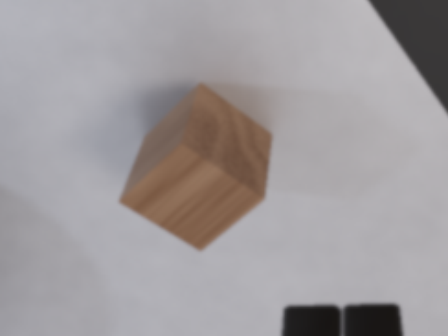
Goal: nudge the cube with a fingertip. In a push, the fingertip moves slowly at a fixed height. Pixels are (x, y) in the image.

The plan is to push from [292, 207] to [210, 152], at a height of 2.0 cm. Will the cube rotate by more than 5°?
Yes
